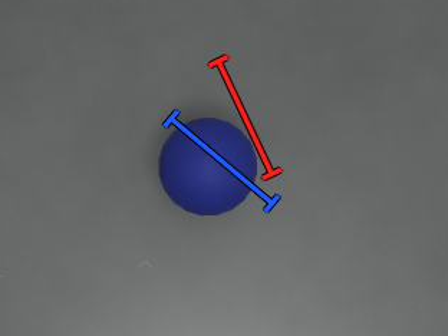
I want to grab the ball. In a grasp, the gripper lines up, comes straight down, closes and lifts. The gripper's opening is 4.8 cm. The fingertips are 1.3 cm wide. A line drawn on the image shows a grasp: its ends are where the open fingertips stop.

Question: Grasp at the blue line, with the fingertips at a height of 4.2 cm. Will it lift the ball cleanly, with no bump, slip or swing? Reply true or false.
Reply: false
